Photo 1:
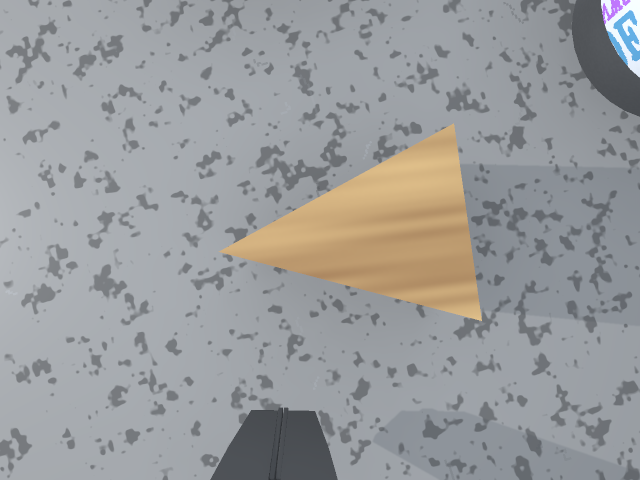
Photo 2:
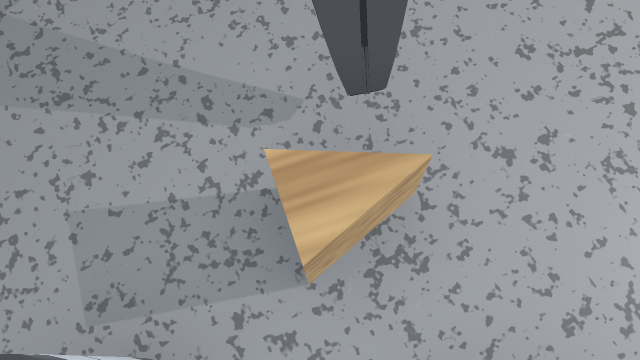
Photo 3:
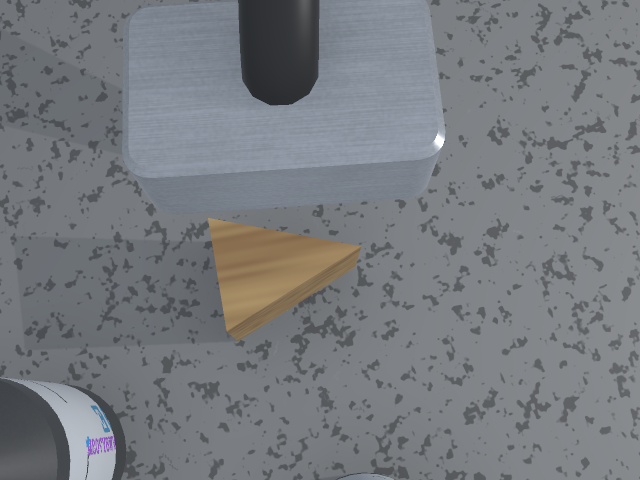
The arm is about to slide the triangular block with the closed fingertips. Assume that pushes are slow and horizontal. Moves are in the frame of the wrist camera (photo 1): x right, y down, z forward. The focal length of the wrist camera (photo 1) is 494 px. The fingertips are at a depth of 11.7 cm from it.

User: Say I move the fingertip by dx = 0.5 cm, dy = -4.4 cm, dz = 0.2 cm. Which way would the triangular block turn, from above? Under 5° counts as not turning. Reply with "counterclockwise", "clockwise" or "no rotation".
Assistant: clockwise
